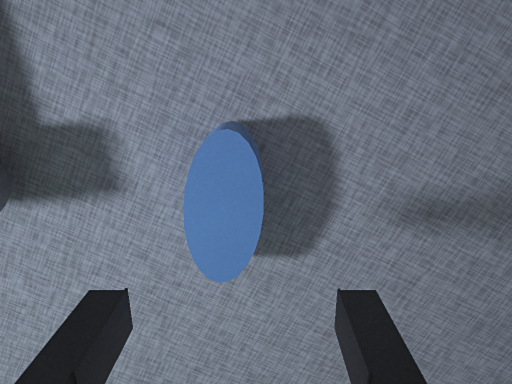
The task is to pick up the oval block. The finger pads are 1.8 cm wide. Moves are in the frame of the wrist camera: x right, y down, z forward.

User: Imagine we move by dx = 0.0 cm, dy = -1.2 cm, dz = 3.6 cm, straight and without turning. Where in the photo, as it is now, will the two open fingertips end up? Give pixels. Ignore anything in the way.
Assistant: [158, 258] and [319, 258]

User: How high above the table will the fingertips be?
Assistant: 6.5 cm

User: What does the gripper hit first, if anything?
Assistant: Nothing
